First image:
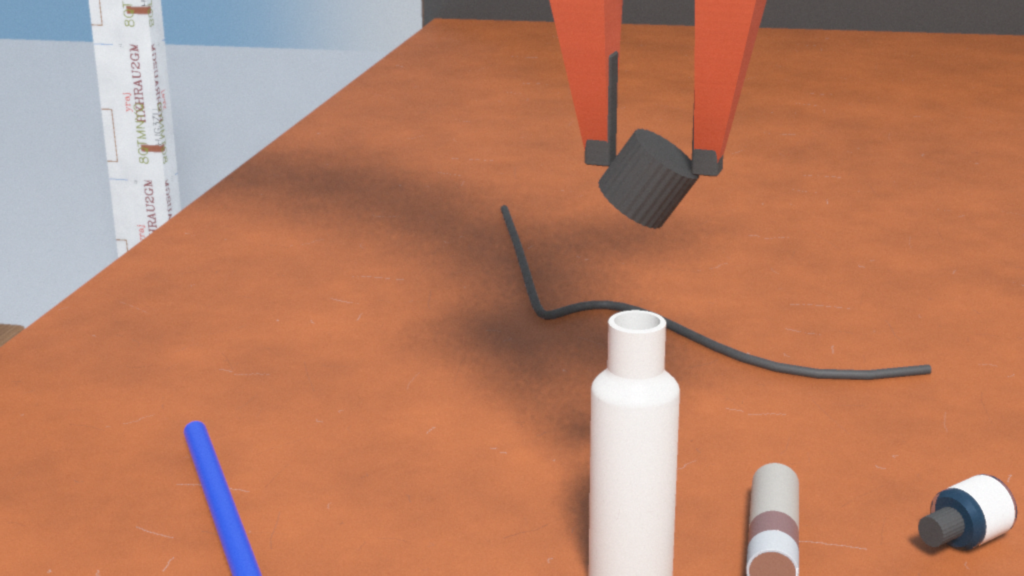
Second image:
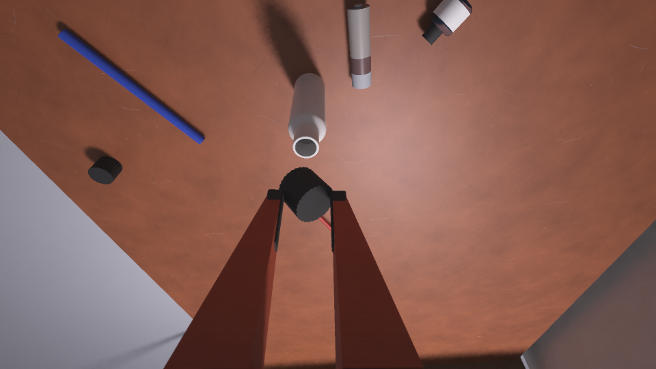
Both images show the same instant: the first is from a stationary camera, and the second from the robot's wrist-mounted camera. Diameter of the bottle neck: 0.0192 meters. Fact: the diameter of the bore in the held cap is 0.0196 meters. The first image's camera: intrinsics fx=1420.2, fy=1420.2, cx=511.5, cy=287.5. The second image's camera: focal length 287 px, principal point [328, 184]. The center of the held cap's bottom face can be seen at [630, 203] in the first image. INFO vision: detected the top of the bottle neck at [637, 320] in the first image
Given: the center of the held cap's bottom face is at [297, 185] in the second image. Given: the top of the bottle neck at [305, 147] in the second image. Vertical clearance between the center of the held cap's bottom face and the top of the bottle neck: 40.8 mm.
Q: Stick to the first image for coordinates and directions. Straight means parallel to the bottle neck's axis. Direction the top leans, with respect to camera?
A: Toward the camera.
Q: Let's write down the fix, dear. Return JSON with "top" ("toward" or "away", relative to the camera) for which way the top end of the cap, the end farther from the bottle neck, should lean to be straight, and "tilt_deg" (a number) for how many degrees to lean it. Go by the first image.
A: {"top": "away", "tilt_deg": 5.2}
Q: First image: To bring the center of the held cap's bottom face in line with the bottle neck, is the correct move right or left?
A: right
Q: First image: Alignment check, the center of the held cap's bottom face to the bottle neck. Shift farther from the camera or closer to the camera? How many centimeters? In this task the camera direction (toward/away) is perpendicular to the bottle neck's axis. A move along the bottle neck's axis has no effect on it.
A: 0.15 cm closer
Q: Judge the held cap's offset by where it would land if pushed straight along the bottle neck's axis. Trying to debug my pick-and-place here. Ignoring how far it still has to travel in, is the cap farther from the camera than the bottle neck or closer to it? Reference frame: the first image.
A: Farther
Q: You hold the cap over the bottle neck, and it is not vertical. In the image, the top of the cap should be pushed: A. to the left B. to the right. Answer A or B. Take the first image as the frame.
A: A
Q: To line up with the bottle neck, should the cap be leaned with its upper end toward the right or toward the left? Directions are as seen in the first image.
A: Its upper end should be leaned toward the left.
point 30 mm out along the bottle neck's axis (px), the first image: [639, 236]
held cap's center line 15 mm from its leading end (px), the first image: [656, 167]
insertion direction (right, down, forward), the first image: [0.01, 0.93, 0.36]
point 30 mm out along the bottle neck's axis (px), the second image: [303, 174]
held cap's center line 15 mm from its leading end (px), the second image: [310, 198]
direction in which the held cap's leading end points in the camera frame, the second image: [-0.57, -0.52, 0.64]
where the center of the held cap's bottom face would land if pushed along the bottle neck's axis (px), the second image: [300, 146]
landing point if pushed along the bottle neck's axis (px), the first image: [627, 318]
